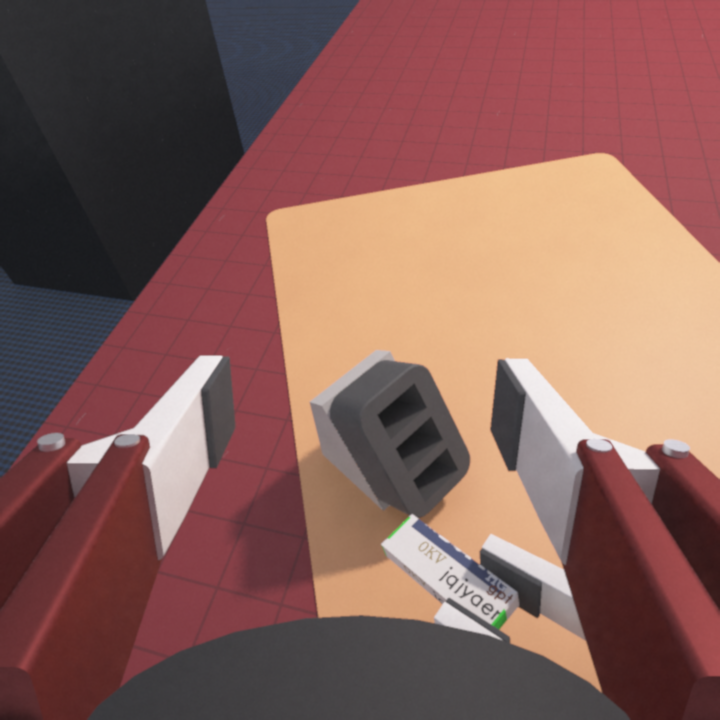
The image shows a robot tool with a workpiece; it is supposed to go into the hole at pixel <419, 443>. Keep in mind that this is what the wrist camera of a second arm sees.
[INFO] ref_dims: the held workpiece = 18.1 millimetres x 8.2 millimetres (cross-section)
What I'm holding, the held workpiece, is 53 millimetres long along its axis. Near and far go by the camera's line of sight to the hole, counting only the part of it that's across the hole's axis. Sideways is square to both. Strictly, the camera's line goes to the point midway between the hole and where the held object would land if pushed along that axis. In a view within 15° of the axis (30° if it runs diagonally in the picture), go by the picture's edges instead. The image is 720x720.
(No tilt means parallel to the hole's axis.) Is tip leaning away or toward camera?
toward
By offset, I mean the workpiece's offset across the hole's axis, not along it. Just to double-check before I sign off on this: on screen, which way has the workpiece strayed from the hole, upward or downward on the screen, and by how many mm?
Downward, 39 mm
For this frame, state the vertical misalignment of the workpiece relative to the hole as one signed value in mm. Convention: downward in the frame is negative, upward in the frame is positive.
-39 mm
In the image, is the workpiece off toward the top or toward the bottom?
Bottom
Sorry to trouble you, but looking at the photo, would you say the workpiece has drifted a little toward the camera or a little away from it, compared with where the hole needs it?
toward
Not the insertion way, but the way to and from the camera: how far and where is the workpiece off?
7 mm too close to the camera
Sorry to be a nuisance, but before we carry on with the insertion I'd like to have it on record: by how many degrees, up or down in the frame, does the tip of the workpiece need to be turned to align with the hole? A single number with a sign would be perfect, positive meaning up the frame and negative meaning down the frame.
-9°
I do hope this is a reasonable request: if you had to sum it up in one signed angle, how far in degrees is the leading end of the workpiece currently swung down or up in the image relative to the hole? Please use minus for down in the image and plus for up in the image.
+9°
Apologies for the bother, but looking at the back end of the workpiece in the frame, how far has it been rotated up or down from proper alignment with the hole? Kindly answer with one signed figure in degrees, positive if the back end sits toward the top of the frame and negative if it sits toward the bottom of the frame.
-9°
